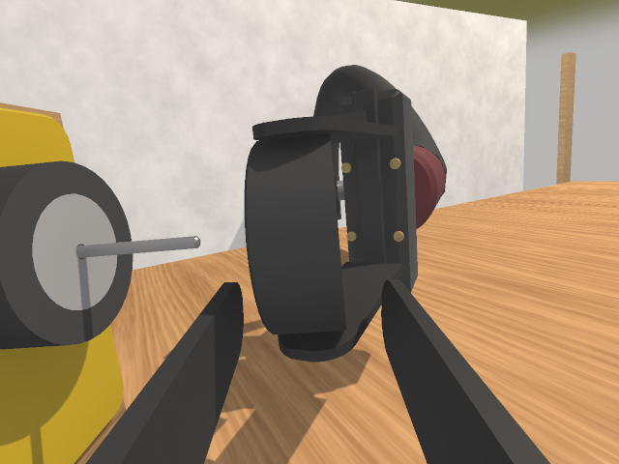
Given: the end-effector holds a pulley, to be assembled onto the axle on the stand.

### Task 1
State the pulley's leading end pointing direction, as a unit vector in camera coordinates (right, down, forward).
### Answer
[-0.99, 0.08, 0.07]
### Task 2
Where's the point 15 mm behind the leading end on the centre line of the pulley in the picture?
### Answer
[317, 233]
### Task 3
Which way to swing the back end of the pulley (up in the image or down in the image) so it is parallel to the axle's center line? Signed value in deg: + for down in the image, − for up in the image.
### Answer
0.0
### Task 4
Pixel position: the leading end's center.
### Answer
[268, 237]
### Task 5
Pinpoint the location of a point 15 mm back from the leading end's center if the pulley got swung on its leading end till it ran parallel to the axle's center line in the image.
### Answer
[317, 233]
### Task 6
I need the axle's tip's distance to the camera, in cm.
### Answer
11.7 cm
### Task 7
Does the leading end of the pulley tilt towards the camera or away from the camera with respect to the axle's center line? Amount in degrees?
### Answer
0.0 degrees
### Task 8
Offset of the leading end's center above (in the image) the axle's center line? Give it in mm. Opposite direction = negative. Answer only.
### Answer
-0.4
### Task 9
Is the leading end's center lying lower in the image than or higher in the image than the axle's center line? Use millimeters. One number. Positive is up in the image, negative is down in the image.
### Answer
-0.4
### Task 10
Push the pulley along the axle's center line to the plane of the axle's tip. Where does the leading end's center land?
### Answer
[197, 243]
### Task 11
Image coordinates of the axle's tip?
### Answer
[199, 241]
